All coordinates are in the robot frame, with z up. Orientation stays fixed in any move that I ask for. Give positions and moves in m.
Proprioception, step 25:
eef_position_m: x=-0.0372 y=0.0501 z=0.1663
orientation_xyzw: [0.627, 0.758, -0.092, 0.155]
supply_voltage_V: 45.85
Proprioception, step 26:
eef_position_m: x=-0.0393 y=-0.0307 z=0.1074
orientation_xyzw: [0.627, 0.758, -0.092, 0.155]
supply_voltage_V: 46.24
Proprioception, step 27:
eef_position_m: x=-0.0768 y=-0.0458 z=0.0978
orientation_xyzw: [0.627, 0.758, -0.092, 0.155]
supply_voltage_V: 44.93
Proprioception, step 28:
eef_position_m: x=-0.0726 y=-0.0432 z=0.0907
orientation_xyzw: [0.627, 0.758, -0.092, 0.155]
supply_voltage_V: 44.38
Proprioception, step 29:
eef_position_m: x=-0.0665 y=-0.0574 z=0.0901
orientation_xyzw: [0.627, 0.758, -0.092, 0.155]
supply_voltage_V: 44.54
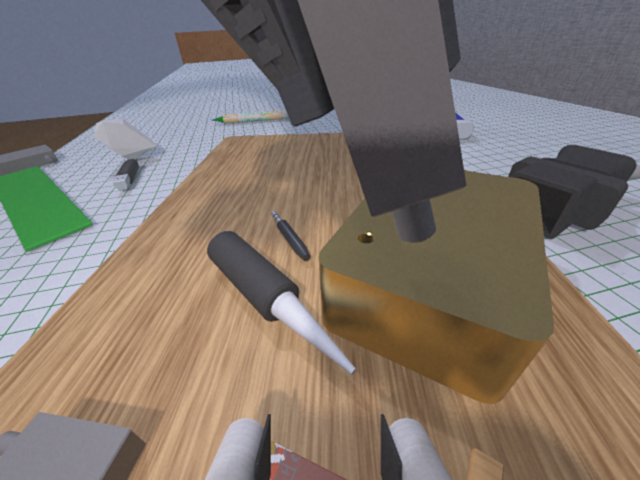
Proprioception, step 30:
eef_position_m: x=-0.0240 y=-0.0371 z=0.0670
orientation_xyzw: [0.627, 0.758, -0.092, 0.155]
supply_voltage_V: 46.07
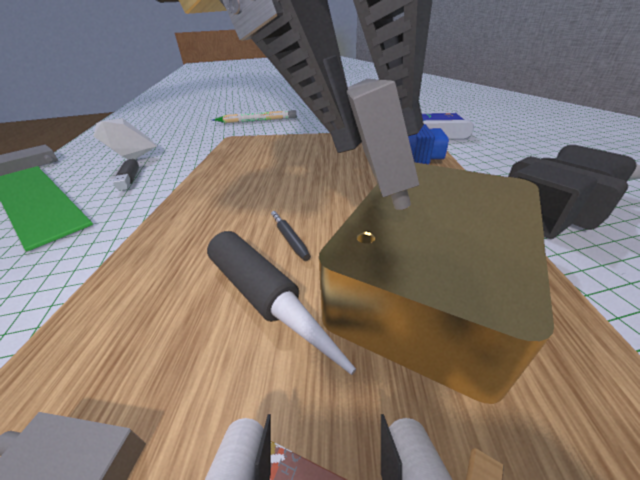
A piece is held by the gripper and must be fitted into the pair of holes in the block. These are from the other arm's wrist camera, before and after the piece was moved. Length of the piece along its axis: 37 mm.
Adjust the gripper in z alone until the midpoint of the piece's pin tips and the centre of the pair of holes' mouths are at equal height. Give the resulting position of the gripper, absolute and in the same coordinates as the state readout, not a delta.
x=-0.0240 y=-0.0371 z=0.0577
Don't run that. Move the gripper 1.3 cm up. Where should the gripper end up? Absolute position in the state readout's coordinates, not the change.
x=-0.0240 y=-0.0371 z=0.0800
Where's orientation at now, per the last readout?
[0.627, 0.758, -0.092, 0.155]
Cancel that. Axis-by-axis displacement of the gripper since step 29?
x=0.0425 y=0.0203 z=-0.0231
